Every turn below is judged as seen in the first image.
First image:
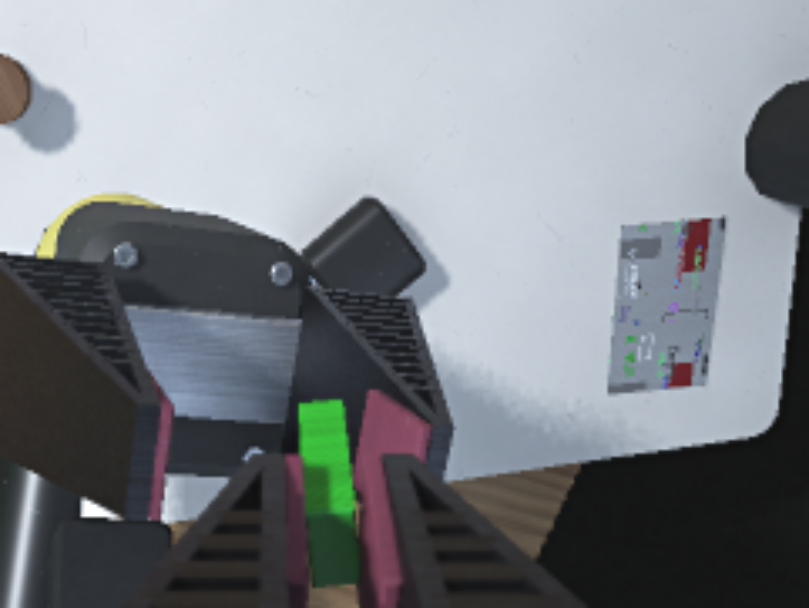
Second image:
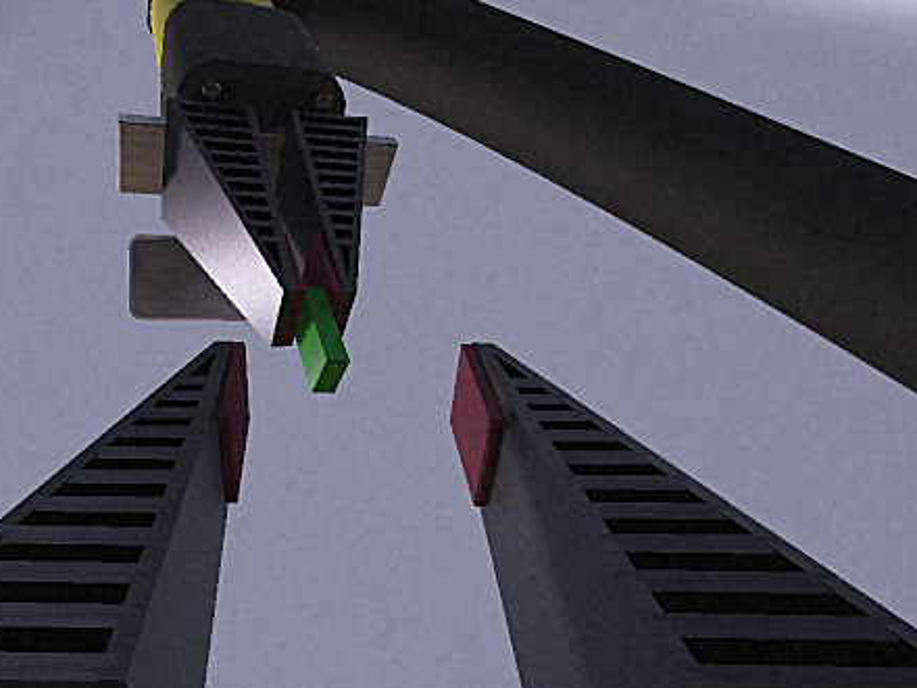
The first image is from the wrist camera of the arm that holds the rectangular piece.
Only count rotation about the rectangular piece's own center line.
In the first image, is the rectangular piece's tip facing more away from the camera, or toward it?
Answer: Away

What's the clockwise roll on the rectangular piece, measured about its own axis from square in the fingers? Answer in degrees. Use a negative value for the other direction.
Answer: -7
